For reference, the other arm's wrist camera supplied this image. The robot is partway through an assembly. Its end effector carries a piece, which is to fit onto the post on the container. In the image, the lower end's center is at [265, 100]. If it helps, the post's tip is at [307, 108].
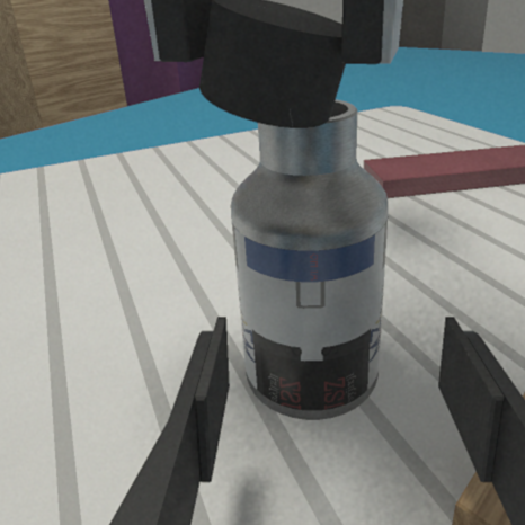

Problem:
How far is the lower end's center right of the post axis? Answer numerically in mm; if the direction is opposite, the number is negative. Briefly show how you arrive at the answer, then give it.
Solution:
Lower end at [265, 100], post at [307, 108]
Gap along the axis ≈ 4.7 mm
Pushed straight on, it lands at [266, 119]
Its miss has a component of 40.5 px left
Scale that way ≈ 3.78 px/mm
Offset = 40.5 / 3.78 = 10.7 mm
=> -10.7

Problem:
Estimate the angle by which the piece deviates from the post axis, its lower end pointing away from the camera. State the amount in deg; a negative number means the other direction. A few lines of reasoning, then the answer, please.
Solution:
If it were straight, the piece would be seen about 77° from end-on
It's seen about 72° from end-on
Its back end leans 77 - 72 = 5° closer to the camera, so its lower end points farther from the camera
=> +5

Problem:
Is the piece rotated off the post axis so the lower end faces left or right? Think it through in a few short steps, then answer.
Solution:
Lower end at [265, 100]
20 mm back along its center line: [283, 19]
If it were straight, that would be at [261, 15]
The difference has a component of 22.6 px right
At about 4.3 px/mm, that's 22.6 / 4.3 = 5.3 mm
Its back end leans asin(5.3 / 20) = 15° that way, so its lower end points left
=> left

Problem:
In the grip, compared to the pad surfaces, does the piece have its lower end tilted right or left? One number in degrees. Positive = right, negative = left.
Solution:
-16

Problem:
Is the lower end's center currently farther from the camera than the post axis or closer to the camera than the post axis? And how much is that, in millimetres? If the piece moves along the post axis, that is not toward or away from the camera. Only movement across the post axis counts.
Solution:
8.9 mm closer

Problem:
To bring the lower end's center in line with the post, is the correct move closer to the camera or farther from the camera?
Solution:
farther
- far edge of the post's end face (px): [305, 98]
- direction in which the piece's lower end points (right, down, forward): [-0.23, 0.85, 0.47]
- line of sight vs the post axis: 76 degrees
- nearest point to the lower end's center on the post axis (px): [306, 91]
